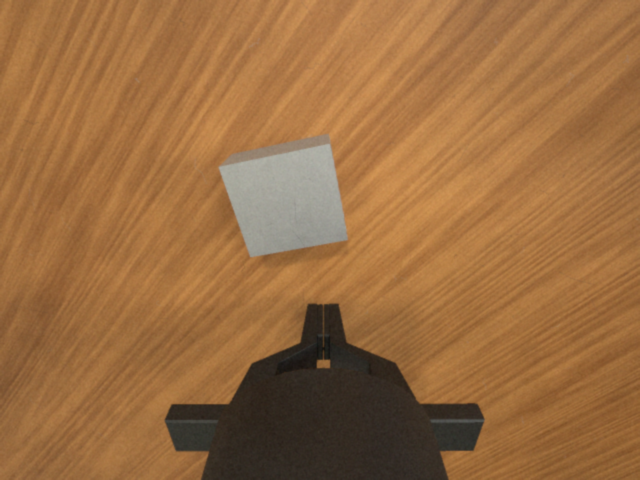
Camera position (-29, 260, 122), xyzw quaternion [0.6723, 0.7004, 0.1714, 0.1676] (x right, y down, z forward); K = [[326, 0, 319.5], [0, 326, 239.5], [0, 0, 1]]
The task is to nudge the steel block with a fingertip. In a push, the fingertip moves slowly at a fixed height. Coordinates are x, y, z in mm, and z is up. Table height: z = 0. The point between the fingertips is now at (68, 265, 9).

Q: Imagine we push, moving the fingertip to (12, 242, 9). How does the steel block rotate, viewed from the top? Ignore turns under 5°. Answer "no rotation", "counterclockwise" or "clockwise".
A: clockwise

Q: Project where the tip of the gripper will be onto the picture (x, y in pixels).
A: (266, 195)

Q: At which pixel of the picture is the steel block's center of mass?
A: (289, 196)
